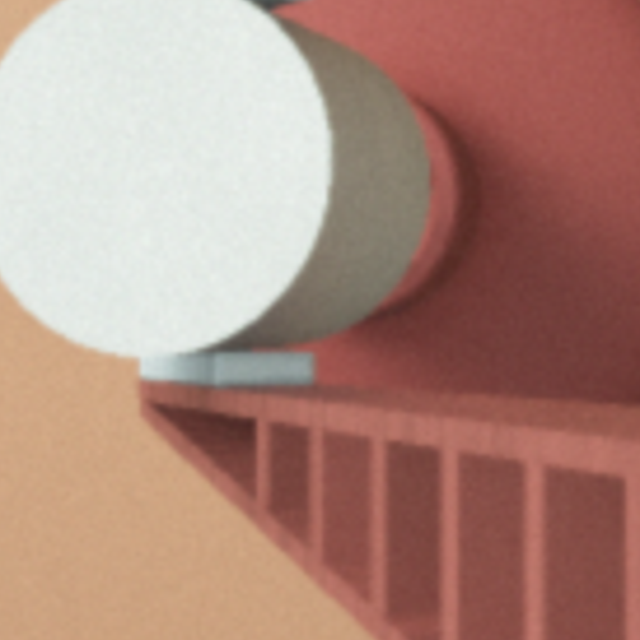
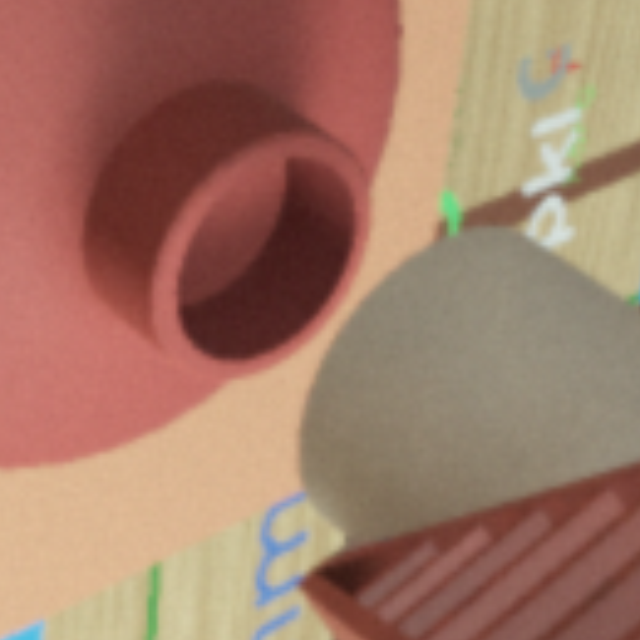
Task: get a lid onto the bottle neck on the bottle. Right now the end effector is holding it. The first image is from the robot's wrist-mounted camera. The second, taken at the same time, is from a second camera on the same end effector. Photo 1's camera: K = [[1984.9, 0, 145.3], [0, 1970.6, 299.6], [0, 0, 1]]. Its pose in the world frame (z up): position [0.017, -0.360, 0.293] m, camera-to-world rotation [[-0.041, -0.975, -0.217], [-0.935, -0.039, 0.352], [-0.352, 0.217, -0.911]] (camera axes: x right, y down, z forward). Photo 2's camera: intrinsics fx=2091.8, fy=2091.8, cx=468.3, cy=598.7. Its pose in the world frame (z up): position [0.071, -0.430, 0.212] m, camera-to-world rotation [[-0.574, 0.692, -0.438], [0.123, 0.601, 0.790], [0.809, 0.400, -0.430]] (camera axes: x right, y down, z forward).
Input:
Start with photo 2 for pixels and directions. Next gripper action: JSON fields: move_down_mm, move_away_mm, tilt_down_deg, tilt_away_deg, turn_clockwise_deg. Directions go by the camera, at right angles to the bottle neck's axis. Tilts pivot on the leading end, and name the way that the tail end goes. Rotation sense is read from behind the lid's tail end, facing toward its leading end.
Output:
{"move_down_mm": 0.1, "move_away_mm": -0.3, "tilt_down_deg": 0, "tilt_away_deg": 0, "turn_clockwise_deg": 0}
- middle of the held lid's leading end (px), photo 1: (274, 188)
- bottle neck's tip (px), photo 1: (339, 198)
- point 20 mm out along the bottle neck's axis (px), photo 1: (278, 186)
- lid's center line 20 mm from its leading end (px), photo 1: (196, 174)
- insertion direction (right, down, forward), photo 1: [0.35, 0.00, 0.94]
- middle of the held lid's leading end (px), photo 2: (431, 381)
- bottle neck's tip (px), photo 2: (268, 261)
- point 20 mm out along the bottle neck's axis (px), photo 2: (425, 378)
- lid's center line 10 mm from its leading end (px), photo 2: (517, 446)
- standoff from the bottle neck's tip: 20.4 mm
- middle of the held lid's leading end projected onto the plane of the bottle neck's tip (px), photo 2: (271, 262)
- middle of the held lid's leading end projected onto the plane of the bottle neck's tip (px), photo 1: (337, 200)
